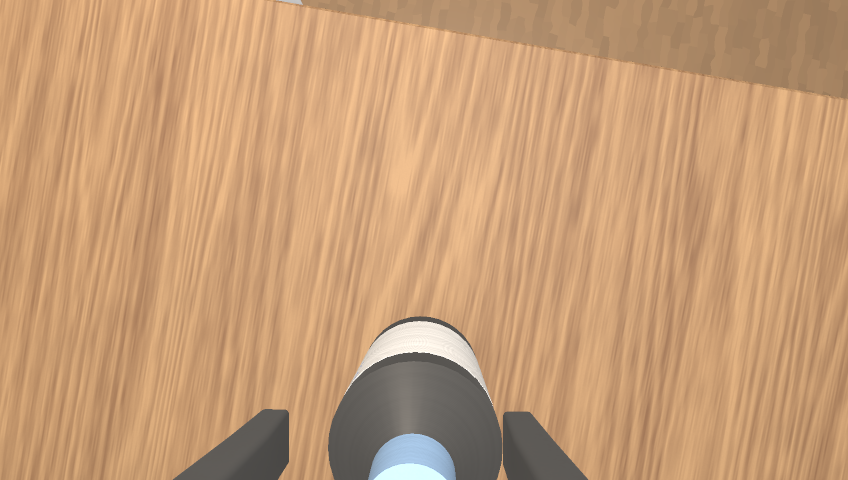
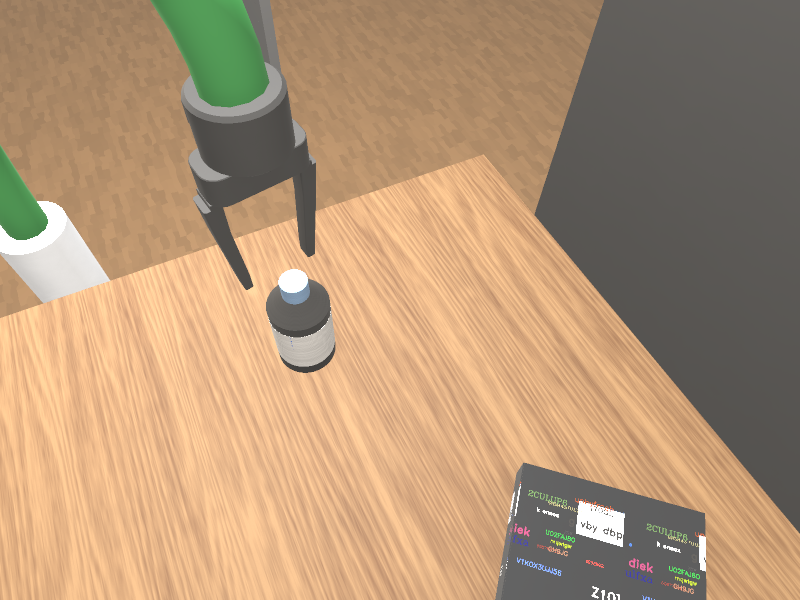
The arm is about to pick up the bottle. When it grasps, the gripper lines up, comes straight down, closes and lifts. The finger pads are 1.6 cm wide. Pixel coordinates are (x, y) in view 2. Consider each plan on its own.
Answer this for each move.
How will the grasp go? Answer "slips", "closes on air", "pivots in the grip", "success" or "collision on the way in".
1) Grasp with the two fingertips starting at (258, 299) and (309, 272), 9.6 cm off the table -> slips
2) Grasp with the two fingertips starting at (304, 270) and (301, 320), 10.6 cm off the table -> success
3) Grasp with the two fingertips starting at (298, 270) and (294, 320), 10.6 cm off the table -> success
